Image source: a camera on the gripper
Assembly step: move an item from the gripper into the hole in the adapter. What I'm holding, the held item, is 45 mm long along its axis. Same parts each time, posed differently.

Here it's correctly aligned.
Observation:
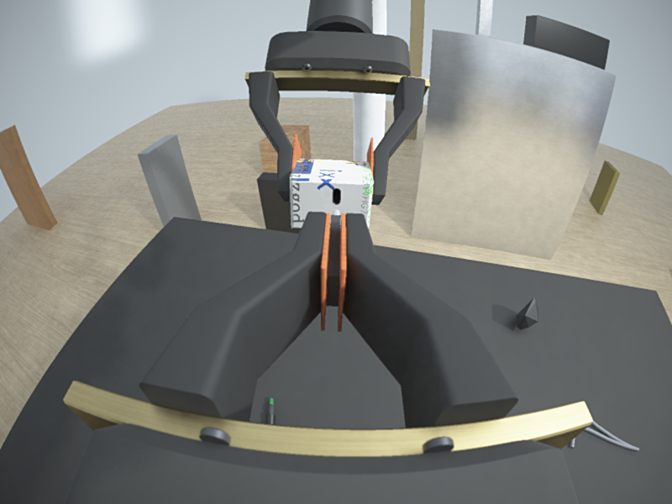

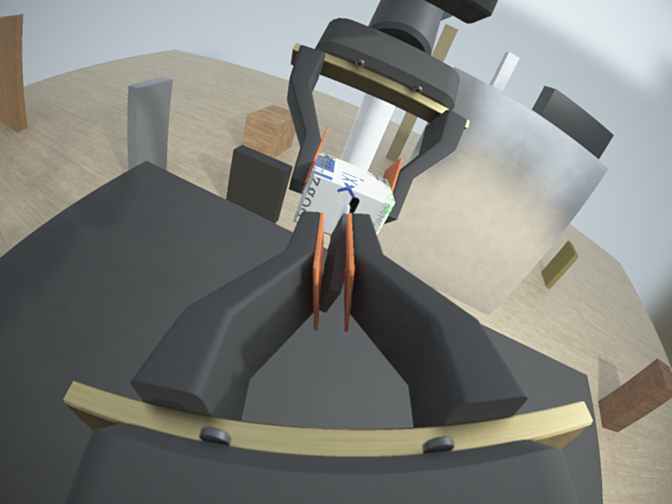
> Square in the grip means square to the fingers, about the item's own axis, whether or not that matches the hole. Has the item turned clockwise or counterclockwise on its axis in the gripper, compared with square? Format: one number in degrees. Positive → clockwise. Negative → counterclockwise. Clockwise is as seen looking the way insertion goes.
22

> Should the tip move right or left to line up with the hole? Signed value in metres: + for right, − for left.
0.004

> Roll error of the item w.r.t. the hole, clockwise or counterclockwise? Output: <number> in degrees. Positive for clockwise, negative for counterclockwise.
2

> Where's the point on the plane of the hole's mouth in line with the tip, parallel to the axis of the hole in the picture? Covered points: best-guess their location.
[344, 199]

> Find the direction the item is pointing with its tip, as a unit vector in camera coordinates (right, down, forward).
[0.12, -0.67, 0.73]

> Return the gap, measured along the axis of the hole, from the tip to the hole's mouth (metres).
0.010

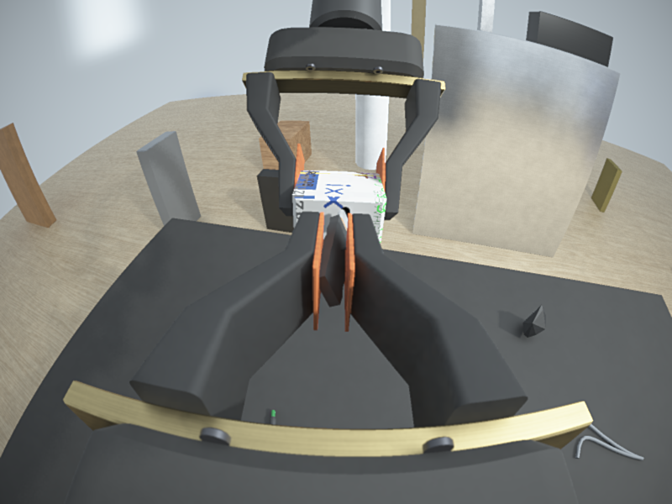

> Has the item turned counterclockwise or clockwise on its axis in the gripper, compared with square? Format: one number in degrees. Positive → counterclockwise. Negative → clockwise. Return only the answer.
24

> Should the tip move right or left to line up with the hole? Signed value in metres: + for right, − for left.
0.001

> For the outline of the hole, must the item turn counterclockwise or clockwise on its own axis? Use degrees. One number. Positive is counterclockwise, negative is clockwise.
-24

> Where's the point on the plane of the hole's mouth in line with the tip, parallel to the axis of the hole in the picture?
[343, 213]

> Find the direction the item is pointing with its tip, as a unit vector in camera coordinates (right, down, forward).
[0.12, -0.56, 0.82]

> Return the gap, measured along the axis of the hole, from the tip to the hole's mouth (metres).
0.003

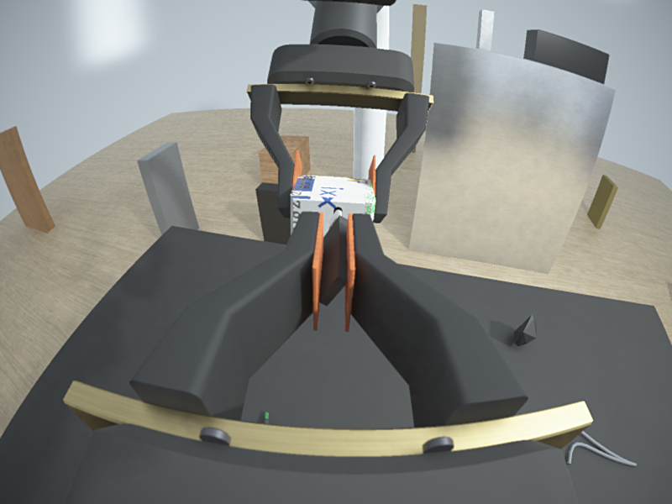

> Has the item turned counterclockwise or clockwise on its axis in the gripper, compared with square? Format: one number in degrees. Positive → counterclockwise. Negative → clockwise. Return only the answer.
-30

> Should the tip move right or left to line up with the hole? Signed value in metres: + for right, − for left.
0.001

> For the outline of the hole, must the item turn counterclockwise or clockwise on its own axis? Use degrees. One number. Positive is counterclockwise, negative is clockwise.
29

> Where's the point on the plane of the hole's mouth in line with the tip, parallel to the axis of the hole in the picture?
[336, 202]

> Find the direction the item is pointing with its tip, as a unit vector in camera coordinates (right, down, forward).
[0.02, -0.55, 0.83]

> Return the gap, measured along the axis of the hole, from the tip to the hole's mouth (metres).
0.014

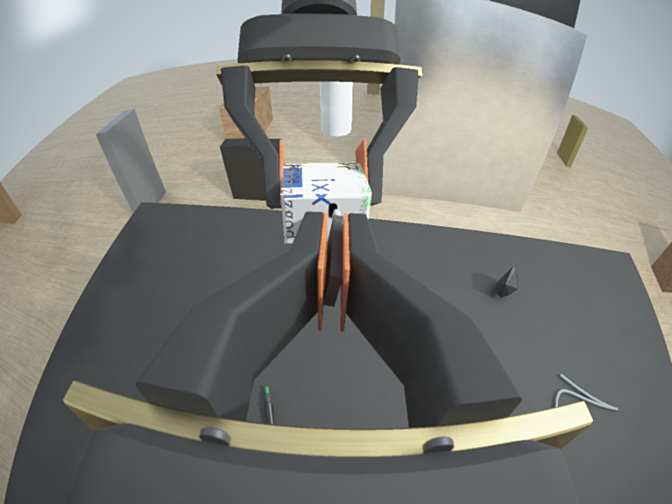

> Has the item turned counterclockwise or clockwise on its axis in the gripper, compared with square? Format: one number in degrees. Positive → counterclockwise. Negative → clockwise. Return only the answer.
-10

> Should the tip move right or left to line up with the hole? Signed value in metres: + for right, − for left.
-0.001

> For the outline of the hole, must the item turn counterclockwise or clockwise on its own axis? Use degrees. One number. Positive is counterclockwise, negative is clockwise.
10

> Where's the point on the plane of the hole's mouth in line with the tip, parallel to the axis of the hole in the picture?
[333, 205]

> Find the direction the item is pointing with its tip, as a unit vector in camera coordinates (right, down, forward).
[0.02, -0.55, 0.83]

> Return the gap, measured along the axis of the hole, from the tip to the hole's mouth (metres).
0.008

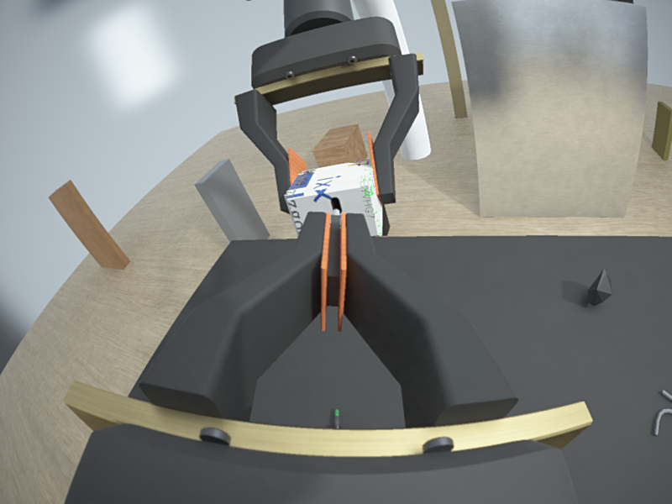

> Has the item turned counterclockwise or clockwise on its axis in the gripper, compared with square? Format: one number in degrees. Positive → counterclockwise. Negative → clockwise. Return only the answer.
0

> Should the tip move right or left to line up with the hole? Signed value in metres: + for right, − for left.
-0.001

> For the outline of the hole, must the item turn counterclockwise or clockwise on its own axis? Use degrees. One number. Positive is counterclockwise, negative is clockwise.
15

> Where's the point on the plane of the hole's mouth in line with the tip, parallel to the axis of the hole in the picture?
[338, 208]

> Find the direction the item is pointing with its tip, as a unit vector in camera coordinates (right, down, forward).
[0.02, -0.55, 0.83]

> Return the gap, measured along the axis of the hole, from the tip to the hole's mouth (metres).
0.008

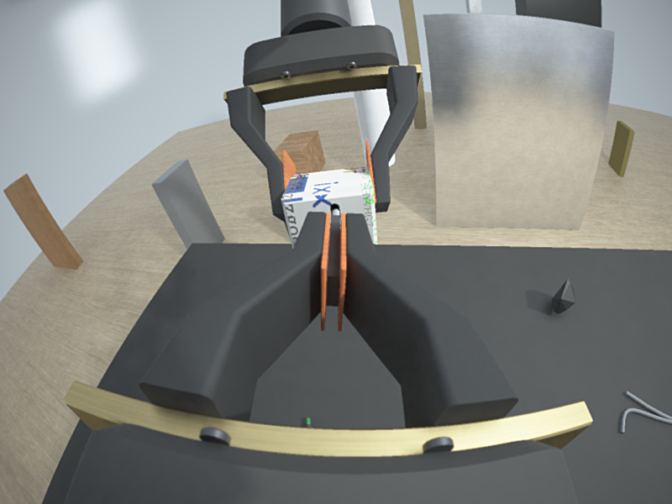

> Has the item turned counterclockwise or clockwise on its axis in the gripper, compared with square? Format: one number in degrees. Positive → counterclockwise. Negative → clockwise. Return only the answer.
0

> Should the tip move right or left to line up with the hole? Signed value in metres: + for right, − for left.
0.000

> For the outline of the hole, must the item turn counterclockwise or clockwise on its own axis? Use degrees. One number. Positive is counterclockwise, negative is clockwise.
9

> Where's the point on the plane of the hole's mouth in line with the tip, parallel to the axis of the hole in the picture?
[335, 212]

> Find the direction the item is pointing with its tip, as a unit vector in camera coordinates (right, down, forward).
[0.02, -0.55, 0.83]

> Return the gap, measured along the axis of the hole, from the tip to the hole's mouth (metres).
0.004

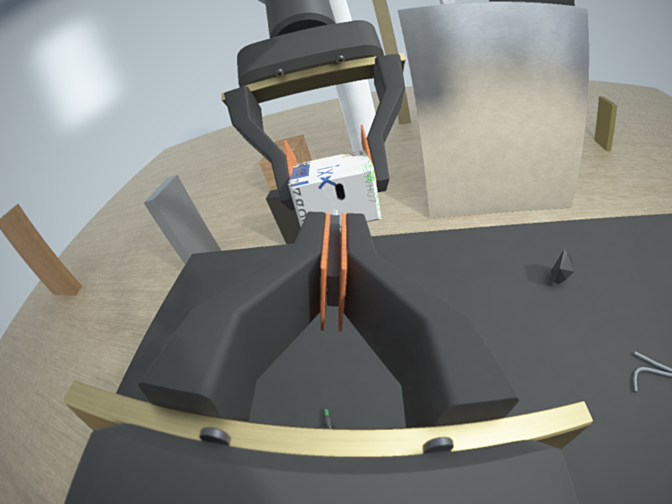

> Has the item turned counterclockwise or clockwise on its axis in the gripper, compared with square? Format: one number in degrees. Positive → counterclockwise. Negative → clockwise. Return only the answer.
0

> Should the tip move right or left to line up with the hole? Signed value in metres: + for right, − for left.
0.004

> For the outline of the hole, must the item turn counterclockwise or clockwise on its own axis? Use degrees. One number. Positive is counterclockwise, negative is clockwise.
14

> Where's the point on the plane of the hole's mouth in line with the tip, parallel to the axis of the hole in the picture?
[332, 200]

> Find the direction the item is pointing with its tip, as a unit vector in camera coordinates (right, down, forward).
[0.00, -0.55, 0.83]

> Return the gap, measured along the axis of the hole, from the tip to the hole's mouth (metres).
0.016
